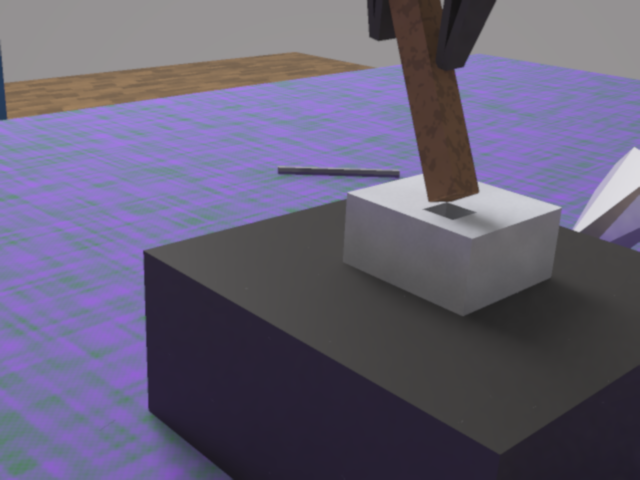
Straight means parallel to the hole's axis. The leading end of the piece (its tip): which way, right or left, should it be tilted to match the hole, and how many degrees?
Left, 17°
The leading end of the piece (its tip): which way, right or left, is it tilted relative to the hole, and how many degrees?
Right, 17°
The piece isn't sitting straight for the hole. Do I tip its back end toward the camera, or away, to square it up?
Toward
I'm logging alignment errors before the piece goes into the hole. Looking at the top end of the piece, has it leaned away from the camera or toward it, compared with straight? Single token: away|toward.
away
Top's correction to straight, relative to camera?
26° toward the camera.
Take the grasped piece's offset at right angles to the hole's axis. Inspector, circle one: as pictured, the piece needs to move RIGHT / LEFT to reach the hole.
Left
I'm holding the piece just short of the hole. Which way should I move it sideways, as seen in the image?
Left.
